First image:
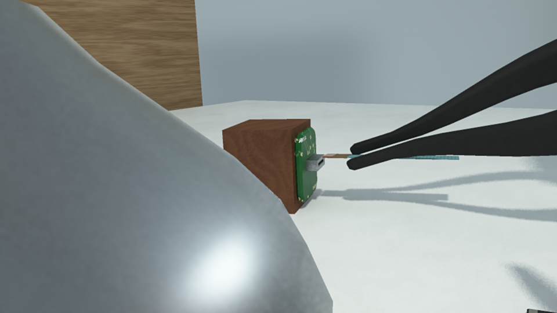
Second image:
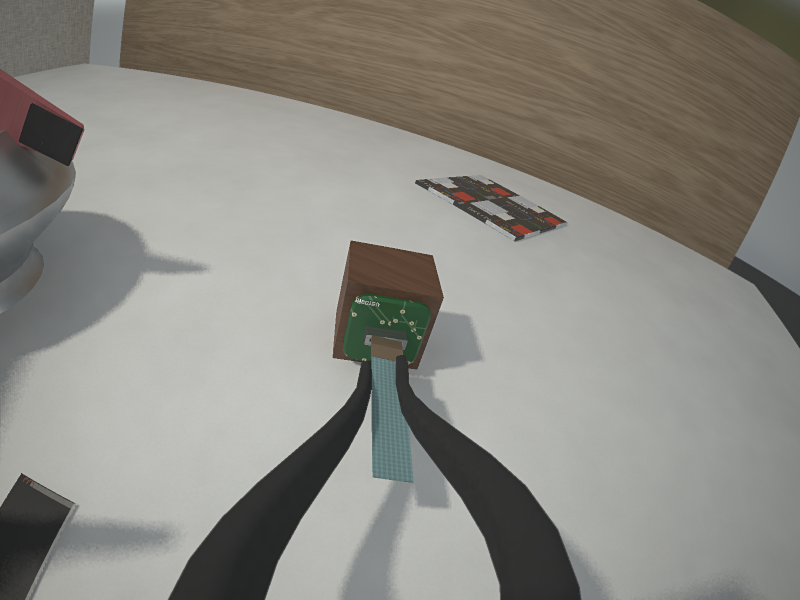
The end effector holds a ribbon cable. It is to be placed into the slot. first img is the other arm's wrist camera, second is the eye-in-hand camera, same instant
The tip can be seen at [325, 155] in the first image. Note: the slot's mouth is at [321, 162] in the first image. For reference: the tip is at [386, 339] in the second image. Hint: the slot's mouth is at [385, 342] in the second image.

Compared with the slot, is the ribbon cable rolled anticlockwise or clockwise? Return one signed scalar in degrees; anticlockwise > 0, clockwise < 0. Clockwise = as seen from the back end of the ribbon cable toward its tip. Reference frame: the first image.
-6

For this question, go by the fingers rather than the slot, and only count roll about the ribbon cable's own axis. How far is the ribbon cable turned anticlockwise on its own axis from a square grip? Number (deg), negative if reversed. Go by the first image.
-29

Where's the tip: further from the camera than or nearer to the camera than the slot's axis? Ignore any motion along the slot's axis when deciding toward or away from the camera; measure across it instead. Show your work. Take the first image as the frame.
The first image: tip at [325, 155], slot at [321, 162]
The second image: tip at [386, 339], slot at [385, 342]
Let g be the gap along the axis, d the offset away from the first image's camera, and s the offset downward in the first image
s ≈ -2.8 mm
In the first image it looks 1.5 mm out along the axis: 0.98 g + 0.22 d = 1.5
In the second image it looks 0.3 mm across the axis (right is positive): 0.89 d - 0.46 s = 0.3
Solving: g = 1.8 mm, d = -1.1 mm
So: nearer

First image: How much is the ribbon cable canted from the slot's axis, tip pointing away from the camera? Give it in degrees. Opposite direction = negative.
1
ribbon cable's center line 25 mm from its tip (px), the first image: [386, 156]
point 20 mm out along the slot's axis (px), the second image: [388, 386]
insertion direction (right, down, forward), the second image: [-0.06, -0.58, 0.81]
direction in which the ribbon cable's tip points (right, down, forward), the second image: [-0.05, -0.58, 0.81]
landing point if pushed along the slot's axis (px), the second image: [386, 335]
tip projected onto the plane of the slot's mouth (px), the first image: [320, 155]
